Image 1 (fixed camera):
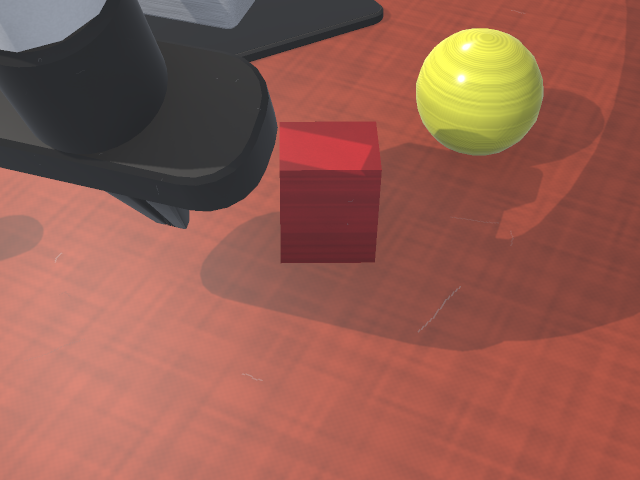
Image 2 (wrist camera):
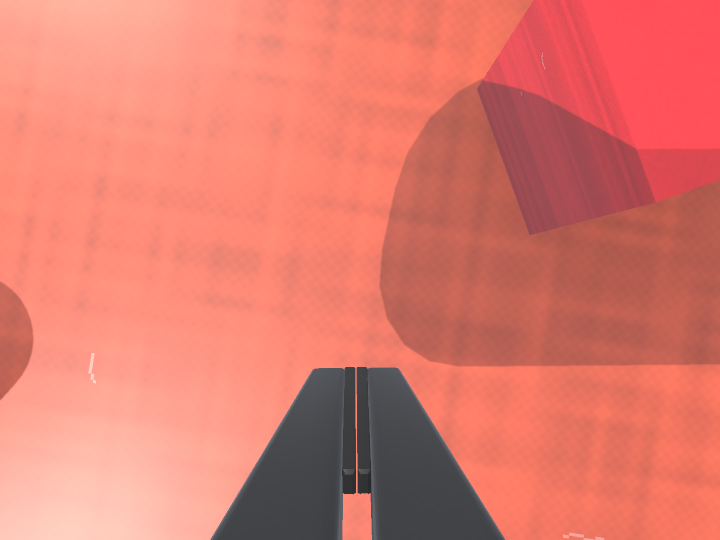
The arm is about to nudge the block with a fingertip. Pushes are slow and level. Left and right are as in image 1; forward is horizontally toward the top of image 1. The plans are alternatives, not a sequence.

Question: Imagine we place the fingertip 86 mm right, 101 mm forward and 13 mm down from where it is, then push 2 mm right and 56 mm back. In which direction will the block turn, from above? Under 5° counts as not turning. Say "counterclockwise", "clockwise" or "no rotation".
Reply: clockwise

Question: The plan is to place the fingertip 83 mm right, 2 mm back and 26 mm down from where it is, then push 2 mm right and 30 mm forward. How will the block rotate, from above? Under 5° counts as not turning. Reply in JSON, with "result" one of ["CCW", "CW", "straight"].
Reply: {"result": "CCW"}

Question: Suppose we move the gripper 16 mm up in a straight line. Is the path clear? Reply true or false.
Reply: true

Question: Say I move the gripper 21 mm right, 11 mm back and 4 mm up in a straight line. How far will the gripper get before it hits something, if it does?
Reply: All the way
